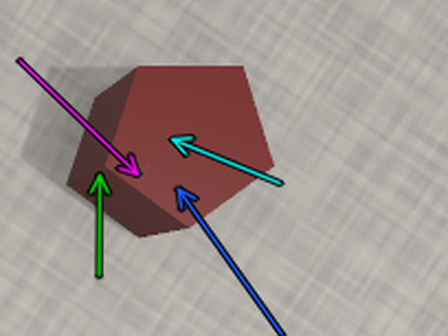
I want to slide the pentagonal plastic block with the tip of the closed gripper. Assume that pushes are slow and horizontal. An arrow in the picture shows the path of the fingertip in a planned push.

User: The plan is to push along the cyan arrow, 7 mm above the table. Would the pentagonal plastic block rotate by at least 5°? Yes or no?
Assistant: Yes
